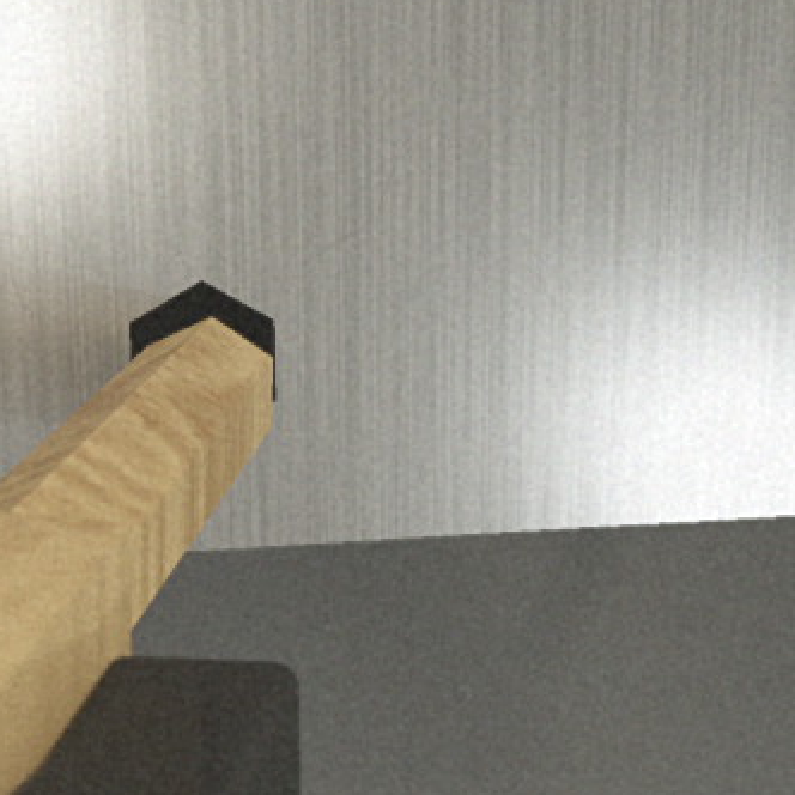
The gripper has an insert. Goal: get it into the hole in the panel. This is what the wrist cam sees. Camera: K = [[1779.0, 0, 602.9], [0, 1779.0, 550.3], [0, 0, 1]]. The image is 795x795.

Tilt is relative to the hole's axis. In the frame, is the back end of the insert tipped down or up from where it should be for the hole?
down
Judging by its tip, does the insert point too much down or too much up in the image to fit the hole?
up
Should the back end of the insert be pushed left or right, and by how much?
Right, 19.9°
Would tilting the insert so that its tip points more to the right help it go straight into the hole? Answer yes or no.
no
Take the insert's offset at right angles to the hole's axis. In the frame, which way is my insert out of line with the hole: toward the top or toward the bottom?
bottom
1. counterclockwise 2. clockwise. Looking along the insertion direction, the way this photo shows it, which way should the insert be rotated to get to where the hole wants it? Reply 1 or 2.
1
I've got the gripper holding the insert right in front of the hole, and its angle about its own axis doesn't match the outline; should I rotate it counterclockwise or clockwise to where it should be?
Rotate it 3.4° counterclockwise.
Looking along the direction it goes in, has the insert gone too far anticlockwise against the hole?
No
